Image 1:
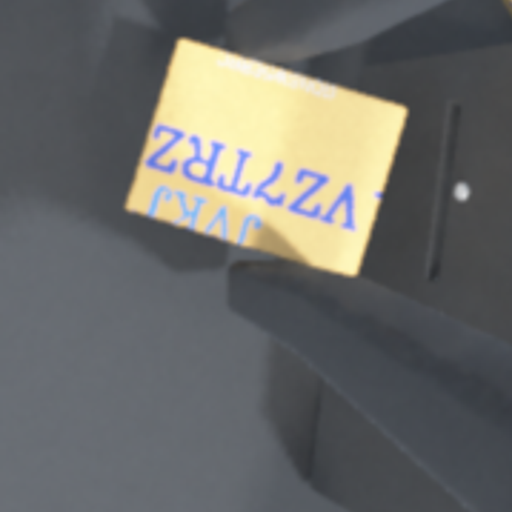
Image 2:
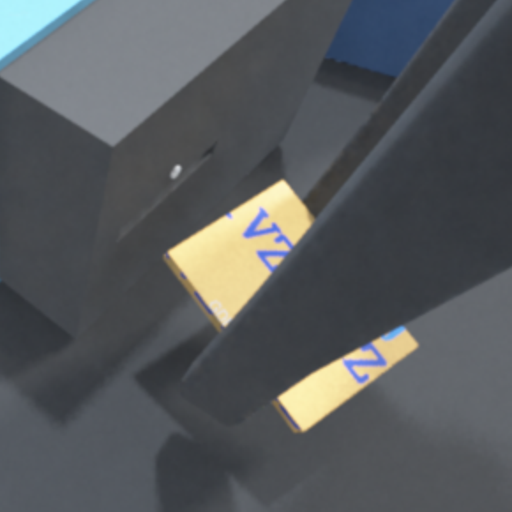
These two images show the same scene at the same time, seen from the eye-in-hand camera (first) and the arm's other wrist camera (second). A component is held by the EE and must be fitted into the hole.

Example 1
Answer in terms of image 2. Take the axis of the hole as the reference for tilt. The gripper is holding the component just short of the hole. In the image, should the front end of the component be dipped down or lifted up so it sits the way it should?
down
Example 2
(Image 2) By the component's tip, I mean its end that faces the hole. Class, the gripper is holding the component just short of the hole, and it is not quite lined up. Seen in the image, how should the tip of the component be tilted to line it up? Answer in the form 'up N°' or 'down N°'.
down 19°
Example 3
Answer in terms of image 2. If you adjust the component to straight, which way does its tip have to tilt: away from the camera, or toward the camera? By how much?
Away from the camera, 6 degrees
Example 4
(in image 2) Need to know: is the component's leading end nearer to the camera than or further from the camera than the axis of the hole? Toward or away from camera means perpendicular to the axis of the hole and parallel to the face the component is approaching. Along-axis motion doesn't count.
Further
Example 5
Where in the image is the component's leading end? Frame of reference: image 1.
(378, 194)
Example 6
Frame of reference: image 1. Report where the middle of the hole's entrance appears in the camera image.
(443, 190)
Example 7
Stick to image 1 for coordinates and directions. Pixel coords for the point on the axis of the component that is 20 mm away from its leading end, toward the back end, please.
(236, 150)
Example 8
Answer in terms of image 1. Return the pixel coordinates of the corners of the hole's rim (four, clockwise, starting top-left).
(448, 102), (460, 101), (437, 280), (426, 278)
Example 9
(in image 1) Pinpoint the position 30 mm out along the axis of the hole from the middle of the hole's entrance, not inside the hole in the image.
(242, 163)
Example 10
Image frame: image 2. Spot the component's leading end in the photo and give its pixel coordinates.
(223, 217)
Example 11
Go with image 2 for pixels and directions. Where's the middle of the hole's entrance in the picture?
(168, 190)
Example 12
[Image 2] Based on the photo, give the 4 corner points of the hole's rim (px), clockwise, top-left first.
(121, 229), (215, 143), (211, 153), (119, 239)
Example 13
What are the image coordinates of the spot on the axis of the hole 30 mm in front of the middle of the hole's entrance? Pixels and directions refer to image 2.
(342, 299)
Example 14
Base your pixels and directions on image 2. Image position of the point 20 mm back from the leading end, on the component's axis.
(305, 322)
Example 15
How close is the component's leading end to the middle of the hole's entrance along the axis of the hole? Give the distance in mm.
9.4 mm
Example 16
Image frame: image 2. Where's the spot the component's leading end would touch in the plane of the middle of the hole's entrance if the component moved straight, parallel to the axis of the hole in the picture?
(174, 186)
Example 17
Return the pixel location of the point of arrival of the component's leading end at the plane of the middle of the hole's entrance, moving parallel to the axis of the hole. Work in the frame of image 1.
(439, 202)
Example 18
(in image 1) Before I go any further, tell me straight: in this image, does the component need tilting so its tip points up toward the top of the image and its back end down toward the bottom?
Yes
